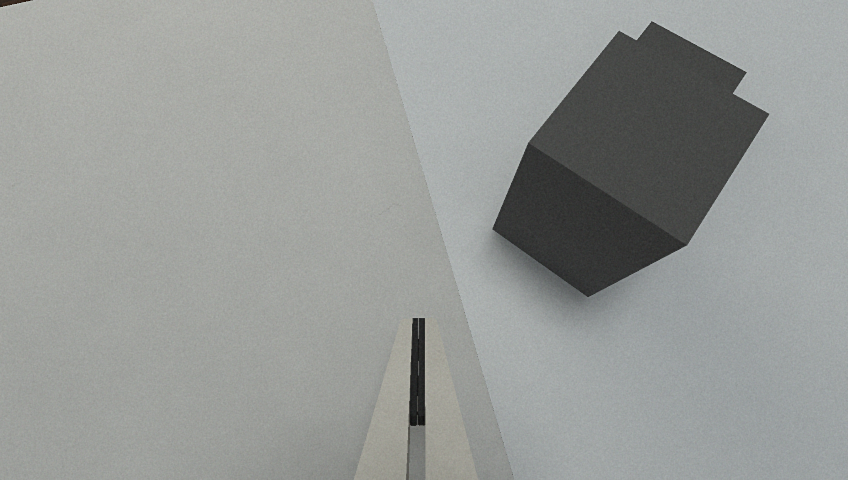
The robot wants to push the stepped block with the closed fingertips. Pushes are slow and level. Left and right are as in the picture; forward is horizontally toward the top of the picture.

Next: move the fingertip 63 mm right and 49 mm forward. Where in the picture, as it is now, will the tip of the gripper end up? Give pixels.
[587, 191]

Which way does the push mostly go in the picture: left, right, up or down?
right

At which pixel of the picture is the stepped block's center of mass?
[614, 163]

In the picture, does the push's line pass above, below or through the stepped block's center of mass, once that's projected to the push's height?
Through it

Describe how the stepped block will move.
It slides along with almost no turn.

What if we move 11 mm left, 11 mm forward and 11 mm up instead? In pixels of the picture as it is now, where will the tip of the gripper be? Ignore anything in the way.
[383, 284]
